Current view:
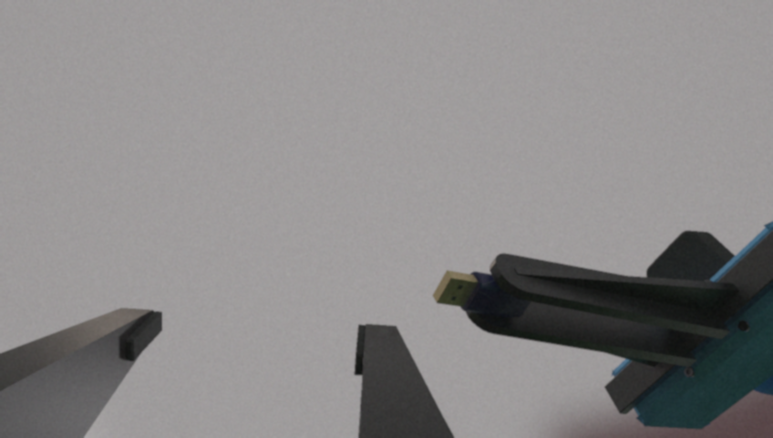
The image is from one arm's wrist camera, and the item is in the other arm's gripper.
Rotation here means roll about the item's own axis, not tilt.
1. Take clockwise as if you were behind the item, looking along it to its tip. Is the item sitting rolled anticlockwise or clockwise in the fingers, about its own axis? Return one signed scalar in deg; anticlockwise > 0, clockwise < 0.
-7.9
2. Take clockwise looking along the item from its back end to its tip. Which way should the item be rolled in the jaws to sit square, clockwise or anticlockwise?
Anticlockwise
